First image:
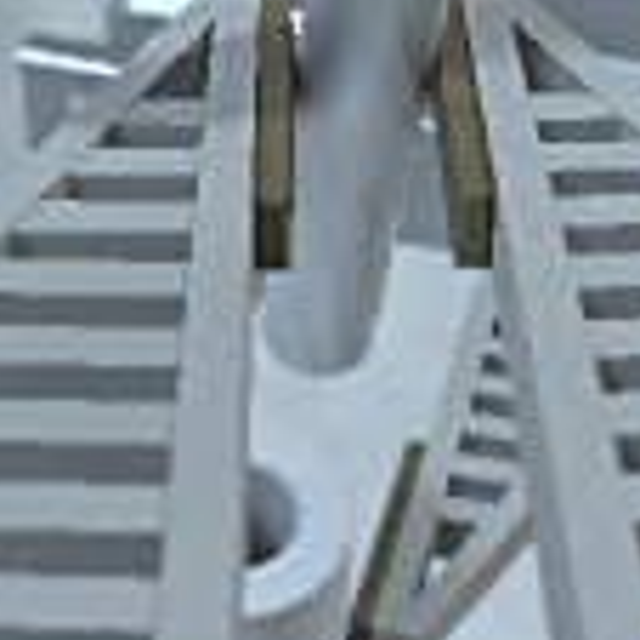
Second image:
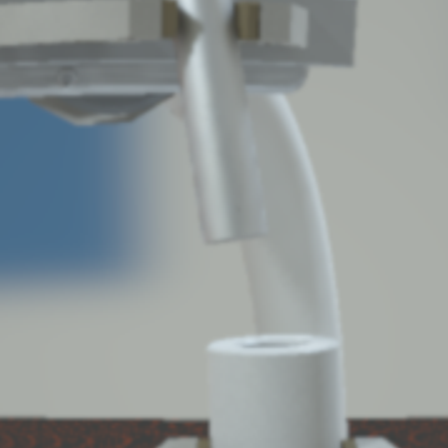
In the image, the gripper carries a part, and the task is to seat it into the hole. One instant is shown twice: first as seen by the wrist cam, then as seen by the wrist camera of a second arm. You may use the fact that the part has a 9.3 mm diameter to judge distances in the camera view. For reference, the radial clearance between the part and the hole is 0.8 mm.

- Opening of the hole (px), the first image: (234, 512)
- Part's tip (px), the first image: (317, 328)
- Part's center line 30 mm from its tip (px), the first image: (359, 96)
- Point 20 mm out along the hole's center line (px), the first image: (223, 381)
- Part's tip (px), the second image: (235, 239)
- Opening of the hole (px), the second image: (272, 342)
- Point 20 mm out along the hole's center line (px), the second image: (268, 212)
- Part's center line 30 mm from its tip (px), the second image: (204, 36)
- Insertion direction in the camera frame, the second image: [0.04, 0.99, 0.12]
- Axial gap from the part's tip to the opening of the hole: 16.0 mm
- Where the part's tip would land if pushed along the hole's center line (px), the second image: (239, 352)
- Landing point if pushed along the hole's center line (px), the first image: (318, 434)
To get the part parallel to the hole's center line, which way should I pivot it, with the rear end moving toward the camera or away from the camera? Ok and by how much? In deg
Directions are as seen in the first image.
Away, 5 degrees
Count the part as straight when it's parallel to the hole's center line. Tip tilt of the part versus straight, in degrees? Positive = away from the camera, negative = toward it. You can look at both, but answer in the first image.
+5°
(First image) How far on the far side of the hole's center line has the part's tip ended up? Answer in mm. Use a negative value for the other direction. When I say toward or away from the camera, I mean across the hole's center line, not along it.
7.7
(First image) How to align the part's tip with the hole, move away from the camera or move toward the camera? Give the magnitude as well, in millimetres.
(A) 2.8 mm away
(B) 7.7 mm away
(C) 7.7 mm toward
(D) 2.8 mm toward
C
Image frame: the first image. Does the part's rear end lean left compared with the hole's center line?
No
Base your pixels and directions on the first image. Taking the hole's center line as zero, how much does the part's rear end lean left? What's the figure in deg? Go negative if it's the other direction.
-5
